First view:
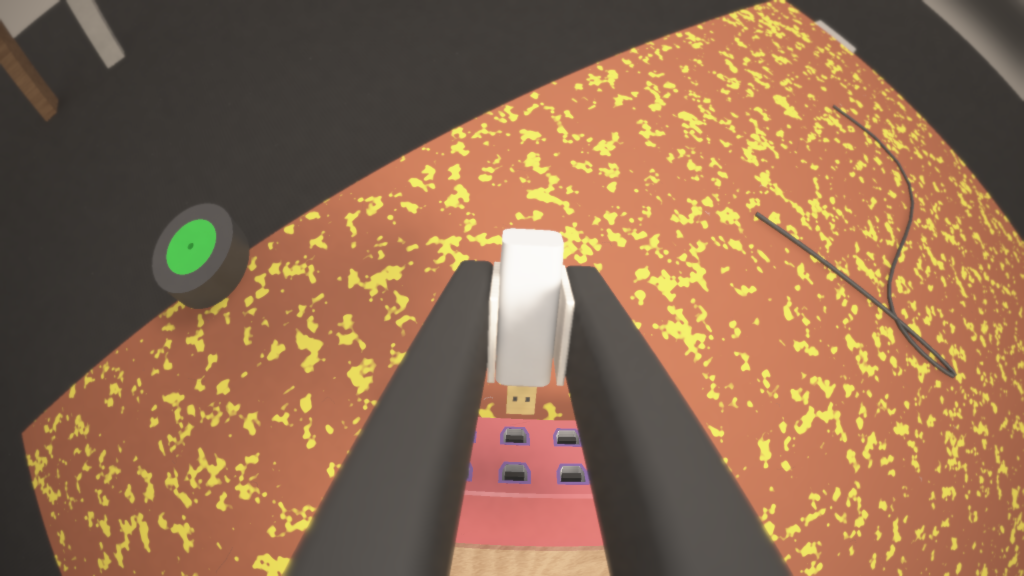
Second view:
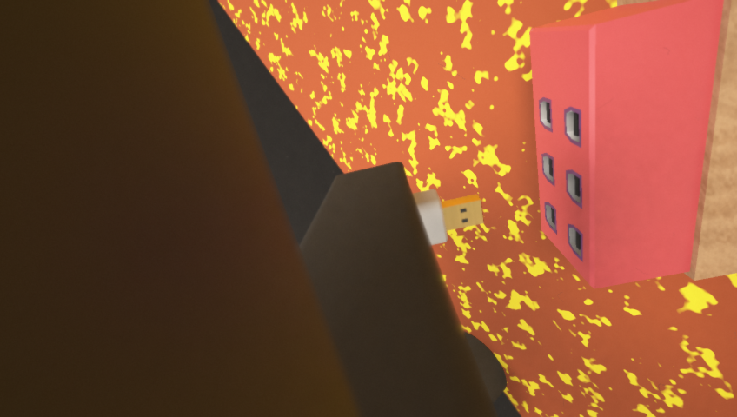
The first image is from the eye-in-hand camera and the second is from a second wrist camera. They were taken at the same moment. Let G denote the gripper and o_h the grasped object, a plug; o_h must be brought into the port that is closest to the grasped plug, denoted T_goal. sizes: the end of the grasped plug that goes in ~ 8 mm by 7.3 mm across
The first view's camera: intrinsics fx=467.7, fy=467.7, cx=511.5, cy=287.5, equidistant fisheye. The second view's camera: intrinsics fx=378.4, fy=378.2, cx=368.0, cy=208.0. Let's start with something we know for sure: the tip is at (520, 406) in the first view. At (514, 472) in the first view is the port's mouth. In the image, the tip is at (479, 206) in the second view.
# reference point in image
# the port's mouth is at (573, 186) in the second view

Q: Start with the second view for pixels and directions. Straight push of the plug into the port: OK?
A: Yes. It's lined up and straight, so slide it straight in.
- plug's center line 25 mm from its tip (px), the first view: (525, 333)
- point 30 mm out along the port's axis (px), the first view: (520, 402)
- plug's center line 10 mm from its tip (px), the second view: (447, 213)
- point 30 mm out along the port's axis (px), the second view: (474, 207)
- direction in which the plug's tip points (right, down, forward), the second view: [0.97, -0.21, -0.10]
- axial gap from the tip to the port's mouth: 28.4 mm
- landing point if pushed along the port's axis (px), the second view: (573, 186)
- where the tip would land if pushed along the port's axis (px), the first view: (514, 472)
